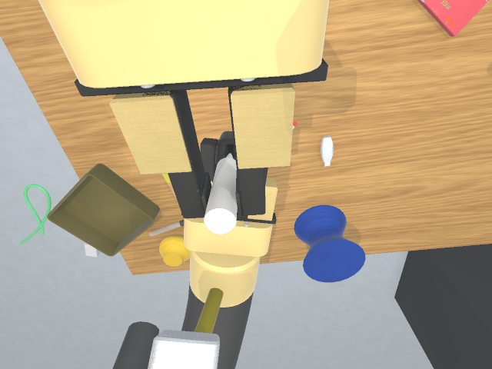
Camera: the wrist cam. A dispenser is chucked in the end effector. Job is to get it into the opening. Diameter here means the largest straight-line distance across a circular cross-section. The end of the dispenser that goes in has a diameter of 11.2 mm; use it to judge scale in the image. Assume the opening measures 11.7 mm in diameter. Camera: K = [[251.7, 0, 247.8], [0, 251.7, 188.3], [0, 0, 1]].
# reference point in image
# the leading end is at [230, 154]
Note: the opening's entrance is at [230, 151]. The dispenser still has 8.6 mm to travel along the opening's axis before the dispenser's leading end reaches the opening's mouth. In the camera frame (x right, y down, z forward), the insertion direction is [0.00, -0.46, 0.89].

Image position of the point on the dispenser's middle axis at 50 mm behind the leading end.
[225, 188]
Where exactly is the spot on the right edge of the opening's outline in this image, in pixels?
[238, 152]
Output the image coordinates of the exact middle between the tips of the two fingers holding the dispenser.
[225, 204]
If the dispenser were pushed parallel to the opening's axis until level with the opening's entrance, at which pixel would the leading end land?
[230, 150]
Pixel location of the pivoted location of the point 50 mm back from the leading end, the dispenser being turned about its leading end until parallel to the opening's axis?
[224, 183]
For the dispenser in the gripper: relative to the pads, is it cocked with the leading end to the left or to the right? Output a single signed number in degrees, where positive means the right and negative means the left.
0
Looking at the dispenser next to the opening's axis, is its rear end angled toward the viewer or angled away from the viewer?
Away
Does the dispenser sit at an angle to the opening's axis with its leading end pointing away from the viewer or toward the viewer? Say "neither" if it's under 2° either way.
Toward
